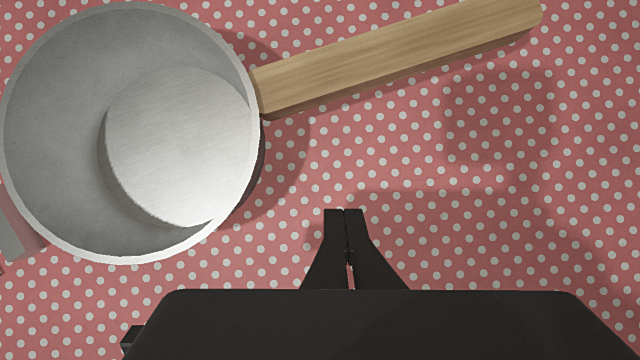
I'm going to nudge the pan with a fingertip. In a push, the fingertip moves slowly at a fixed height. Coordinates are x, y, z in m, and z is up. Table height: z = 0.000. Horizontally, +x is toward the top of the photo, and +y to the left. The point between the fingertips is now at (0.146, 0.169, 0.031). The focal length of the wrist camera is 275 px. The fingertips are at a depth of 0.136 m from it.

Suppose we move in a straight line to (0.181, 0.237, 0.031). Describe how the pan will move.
It slides along with almost no turn.
